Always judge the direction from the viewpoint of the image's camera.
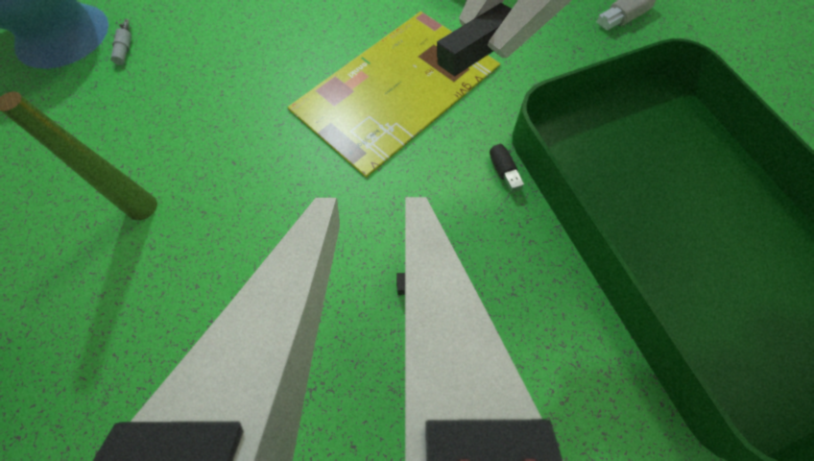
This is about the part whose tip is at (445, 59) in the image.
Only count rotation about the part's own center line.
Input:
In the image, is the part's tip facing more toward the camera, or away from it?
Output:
Toward
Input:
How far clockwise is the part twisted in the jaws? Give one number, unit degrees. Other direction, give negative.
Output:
-7
